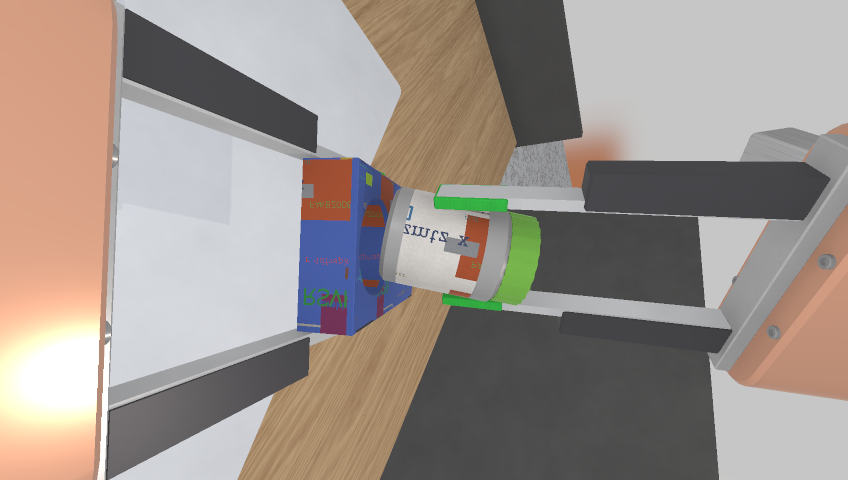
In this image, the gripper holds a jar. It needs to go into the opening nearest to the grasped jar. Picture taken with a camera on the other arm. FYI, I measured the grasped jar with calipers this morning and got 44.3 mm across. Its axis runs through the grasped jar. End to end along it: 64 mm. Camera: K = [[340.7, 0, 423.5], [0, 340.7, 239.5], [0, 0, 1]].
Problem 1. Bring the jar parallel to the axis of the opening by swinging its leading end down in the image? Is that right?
yes
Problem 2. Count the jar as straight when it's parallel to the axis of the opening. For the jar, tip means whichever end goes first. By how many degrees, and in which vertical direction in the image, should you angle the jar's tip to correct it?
10.1° down
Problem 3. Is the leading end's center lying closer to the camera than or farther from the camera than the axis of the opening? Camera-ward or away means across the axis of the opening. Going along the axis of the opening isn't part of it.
farther
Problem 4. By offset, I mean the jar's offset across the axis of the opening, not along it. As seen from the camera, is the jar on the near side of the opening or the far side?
far
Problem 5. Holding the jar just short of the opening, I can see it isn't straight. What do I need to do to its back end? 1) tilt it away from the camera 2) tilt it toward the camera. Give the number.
2
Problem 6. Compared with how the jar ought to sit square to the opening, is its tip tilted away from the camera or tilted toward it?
Toward it
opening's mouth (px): (377,246)
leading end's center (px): (389,232)
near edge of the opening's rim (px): (359,247)
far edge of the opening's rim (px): (390,245)
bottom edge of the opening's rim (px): (375,295)
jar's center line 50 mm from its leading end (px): (494,254)
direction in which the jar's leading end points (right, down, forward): [-0.98, -0.21, 0.00]
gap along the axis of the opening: 5.1 mm
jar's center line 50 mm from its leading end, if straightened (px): (498,235)
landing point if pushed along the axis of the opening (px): (379,232)
